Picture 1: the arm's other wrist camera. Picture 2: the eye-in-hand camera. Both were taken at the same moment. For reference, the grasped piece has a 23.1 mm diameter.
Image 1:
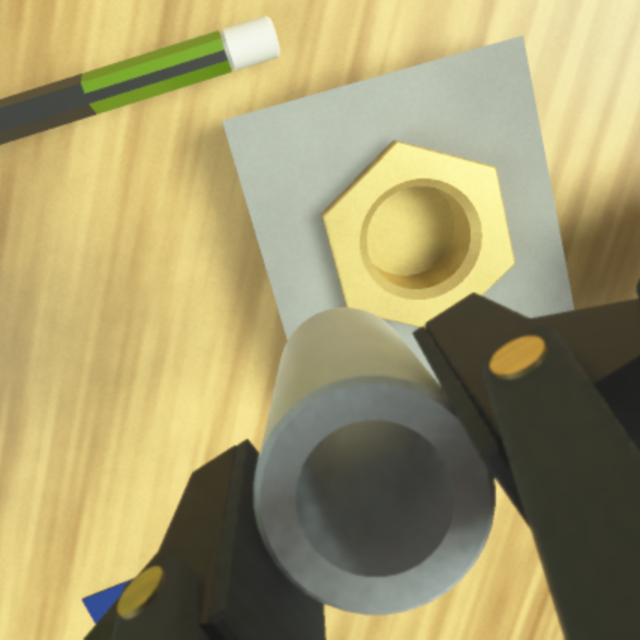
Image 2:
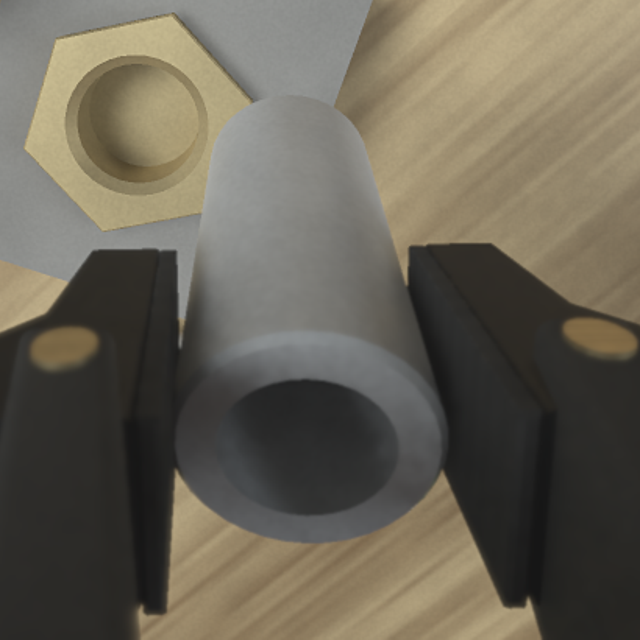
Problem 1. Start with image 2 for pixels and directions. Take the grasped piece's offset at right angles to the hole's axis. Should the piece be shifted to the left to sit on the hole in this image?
Yes
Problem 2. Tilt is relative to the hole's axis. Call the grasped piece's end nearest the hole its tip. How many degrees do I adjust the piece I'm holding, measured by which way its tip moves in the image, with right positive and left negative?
-2°
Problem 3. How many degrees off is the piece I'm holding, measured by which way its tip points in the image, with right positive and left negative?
2°
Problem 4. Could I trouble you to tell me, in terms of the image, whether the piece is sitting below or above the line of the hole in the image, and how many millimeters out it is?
Above, 2 mm
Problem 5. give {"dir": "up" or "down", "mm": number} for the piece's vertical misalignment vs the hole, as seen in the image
{"dir": "up", "mm": 2}
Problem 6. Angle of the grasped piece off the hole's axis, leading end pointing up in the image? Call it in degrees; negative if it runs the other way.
11
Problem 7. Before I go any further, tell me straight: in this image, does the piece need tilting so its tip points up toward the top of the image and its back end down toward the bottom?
No
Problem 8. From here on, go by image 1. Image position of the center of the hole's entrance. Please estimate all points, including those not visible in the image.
[421, 240]
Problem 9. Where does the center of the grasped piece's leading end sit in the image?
[344, 372]
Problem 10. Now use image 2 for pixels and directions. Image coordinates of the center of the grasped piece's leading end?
[288, 167]
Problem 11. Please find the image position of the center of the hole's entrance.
[136, 126]
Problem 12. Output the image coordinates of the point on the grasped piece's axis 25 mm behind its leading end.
[294, 267]
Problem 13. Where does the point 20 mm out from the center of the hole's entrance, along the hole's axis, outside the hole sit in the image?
[120, 152]
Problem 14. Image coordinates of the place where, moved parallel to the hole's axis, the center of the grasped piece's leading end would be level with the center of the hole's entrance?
[275, 119]
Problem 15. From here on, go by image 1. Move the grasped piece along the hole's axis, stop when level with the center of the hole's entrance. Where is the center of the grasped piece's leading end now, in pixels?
[325, 311]
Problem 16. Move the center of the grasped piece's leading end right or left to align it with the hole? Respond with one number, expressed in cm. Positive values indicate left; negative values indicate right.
-2.2
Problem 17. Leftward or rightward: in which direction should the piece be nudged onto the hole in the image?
Rightward
